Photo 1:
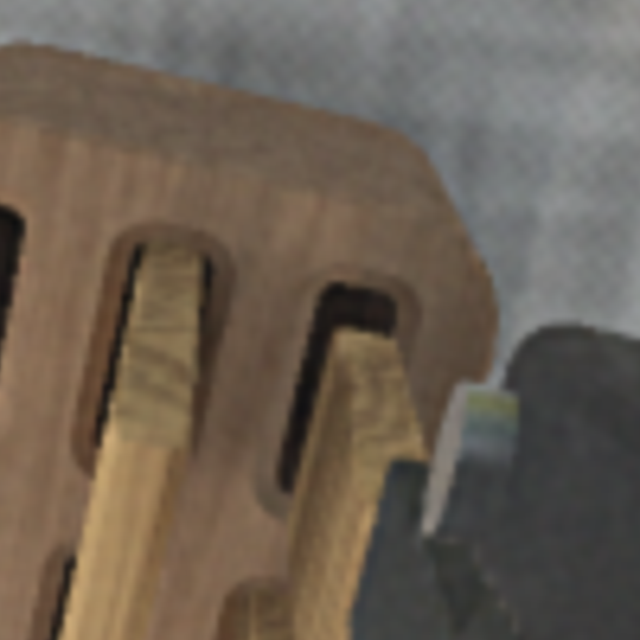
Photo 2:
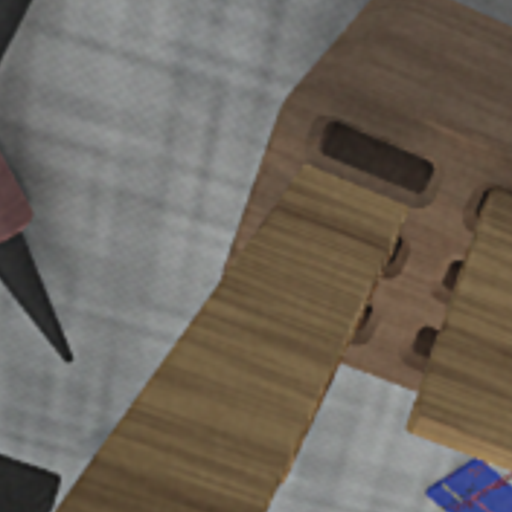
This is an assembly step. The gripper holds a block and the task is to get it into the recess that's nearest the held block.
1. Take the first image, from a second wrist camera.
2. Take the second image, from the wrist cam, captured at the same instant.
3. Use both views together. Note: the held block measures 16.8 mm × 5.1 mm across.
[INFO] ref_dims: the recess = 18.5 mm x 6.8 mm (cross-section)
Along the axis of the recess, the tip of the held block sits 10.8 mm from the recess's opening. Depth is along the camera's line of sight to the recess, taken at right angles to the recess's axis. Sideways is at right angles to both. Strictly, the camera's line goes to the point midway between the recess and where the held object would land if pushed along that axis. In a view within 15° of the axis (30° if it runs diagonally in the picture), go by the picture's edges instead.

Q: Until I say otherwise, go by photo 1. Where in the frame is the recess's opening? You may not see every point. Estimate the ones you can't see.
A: (336, 400)
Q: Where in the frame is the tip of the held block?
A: (340, 434)
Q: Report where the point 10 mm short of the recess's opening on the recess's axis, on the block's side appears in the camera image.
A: (341, 432)
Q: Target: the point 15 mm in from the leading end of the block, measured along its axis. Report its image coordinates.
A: (349, 490)
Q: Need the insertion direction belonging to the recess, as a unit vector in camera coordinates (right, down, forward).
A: [-0.01, -0.35, 0.94]
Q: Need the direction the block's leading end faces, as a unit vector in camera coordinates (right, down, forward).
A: [-0.01, -0.35, 0.94]
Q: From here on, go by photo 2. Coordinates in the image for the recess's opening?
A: (373, 163)
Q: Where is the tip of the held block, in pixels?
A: (353, 195)
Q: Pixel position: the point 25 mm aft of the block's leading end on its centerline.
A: (299, 288)
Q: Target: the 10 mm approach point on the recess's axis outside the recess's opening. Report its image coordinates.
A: (356, 192)
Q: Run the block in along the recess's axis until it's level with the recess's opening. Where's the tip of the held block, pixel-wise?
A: (372, 163)
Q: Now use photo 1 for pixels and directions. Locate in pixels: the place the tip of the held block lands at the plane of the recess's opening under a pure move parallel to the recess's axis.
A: (335, 399)
